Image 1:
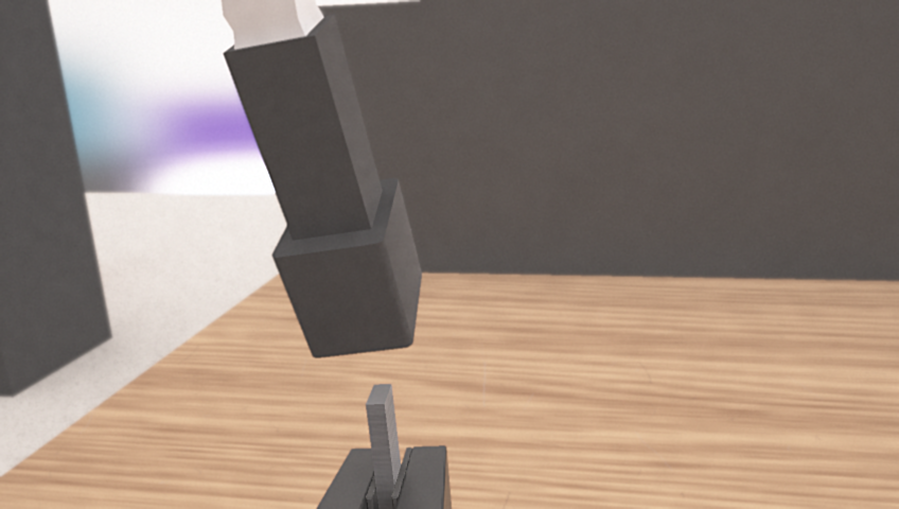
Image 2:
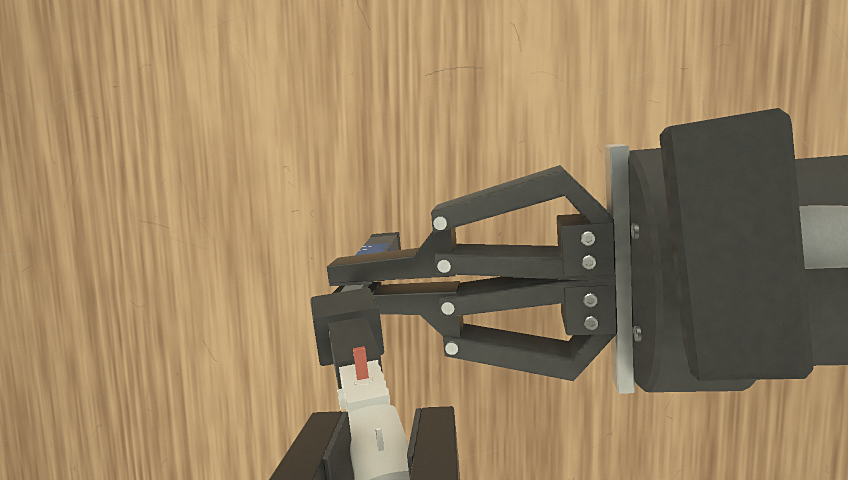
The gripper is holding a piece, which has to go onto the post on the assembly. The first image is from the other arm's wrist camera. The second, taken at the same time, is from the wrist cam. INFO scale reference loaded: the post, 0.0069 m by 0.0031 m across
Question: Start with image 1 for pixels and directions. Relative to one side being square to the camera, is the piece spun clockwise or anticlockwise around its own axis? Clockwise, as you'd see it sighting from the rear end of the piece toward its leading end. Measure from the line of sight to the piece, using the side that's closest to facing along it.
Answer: clockwise
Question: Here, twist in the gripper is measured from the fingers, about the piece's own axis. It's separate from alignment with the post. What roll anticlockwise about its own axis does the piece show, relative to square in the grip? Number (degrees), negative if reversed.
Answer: -1
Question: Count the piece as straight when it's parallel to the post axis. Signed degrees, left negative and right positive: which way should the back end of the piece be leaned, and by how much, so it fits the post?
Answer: +9°
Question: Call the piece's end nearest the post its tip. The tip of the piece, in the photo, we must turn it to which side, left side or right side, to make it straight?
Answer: left
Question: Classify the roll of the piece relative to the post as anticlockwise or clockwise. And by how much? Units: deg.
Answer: 0°
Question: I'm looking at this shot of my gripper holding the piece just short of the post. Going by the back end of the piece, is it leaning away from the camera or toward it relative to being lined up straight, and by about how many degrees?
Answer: Toward the camera, 16°
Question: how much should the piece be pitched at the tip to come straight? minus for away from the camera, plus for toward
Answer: +16°
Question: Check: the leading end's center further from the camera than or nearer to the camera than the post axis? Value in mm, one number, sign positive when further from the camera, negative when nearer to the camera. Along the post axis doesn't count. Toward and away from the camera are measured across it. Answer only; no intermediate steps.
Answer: -2.7
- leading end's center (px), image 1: (371, 313)
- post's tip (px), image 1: (378, 393)
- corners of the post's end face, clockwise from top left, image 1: (373, 384), (391, 383), (384, 403), (365, 404)
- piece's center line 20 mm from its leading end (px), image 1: (334, 197)
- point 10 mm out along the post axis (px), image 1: (371, 336)
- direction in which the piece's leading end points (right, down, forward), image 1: [0.18, 0.83, 0.53]
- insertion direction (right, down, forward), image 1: [0.08, 0.96, 0.25]
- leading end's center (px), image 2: (343, 313)
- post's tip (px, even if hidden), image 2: (346, 302)
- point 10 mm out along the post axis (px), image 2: (339, 312)
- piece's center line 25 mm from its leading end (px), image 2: (352, 348)
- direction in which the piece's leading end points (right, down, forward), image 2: [-0.23, -0.25, 0.94]
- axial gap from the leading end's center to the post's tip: 14.8 mm
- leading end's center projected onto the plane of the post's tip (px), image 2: (352, 299)
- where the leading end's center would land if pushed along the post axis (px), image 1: (381, 401)
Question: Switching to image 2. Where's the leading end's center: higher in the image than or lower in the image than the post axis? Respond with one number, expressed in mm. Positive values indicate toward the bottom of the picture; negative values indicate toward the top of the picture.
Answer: -1.2
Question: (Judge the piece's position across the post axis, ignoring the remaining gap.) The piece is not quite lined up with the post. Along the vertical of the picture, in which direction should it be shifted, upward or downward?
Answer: Downward
